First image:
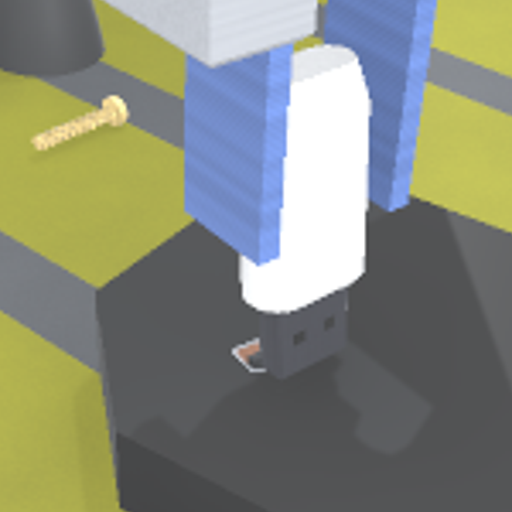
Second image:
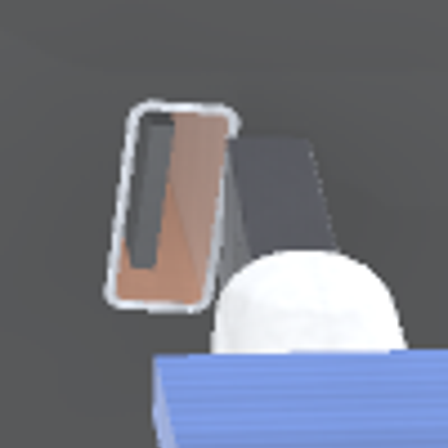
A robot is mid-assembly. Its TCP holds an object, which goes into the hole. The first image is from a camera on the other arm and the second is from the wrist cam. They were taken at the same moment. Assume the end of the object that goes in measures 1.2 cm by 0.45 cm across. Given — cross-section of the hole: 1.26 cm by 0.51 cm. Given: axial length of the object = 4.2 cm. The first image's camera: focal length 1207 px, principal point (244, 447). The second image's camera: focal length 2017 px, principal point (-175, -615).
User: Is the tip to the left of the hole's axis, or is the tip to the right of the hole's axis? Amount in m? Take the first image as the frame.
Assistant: 0.0032 m right

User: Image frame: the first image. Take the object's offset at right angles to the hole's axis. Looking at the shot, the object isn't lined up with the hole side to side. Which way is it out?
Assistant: Right

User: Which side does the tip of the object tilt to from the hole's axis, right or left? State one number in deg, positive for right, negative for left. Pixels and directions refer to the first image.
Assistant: 4

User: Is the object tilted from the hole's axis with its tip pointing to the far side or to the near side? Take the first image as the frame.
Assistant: near side

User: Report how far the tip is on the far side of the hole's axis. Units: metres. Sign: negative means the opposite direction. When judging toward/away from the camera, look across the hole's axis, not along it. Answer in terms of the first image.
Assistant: -0.0037

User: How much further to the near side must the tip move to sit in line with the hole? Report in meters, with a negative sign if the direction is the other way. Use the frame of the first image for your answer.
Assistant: -0.0037

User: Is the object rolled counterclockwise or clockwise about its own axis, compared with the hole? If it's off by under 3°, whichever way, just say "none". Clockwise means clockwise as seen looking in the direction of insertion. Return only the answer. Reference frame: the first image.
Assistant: counterclockwise

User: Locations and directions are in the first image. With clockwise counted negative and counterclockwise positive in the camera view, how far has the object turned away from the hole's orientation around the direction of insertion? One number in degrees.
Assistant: +5°
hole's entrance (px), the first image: (281, 346)
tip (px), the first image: (303, 357)
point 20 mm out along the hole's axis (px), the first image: (290, 225)
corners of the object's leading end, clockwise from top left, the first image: (259, 366), (326, 333), (347, 347), (280, 381)
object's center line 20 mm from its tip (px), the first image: (303, 230)
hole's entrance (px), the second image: (171, 208)
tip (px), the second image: (262, 225)
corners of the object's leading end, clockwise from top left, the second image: (226, 133), (309, 135), (297, 314), (217, 312)
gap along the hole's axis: 0.0014 m
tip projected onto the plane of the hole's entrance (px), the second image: (257, 208)
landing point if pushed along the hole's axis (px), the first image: (303, 364)

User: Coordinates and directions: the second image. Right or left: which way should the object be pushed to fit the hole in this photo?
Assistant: It should be pushed to the left.

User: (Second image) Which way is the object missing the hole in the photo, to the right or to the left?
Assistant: It's missing it to the right.
